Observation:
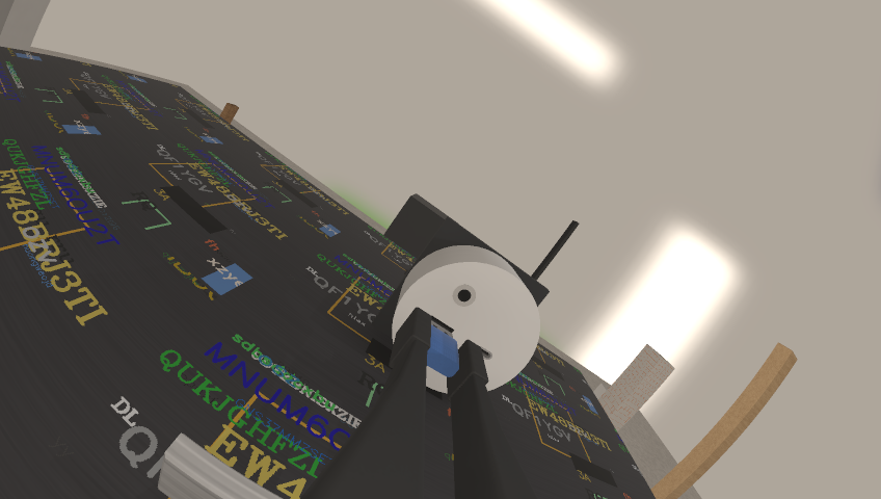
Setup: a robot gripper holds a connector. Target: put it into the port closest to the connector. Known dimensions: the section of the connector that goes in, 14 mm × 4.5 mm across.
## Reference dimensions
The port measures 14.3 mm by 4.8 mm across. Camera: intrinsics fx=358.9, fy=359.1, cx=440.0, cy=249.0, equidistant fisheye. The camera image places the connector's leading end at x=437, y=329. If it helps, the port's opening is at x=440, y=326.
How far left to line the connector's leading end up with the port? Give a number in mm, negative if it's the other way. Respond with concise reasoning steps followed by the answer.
Tip at x=437, y=329, port at x=440, y=326
Gap along the axis ≈ 12.4 mm
Pushed straight in, it lands at x=437, y=318
Its miss has a component of 2.7 px left
Scale that way ≈ 1.97 px/mm
Offset = 2.7 / 1.97 = 1.4 mm
Answer: -1.4

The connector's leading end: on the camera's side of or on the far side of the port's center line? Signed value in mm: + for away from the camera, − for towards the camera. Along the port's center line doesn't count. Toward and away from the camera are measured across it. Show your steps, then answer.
Tip at x=437, y=329, port at x=440, y=326
Gap along the axis ≈ 12.4 mm
Pushed straight in, it lands at x=437, y=318
Its miss has a component of 7.5 px towards the camera
Scale that way ≈ 1.78 px/mm
Offset = 7.5 / 1.78 = 4.2 mm
Answer: -4.2

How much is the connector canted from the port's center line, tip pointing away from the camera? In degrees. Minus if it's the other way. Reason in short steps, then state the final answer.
If it were straight, the connector would be seen about 26° from end-on
It's seen about 26° from end-on
Its tail end leans 26 - 26 = 0°
Answer: 0
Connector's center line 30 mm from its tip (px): x=438, y=361
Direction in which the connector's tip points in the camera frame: [-0.01, -0.23, 0.97]
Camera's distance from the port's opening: 18.4 cm
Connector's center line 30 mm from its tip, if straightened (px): x=438, y=361
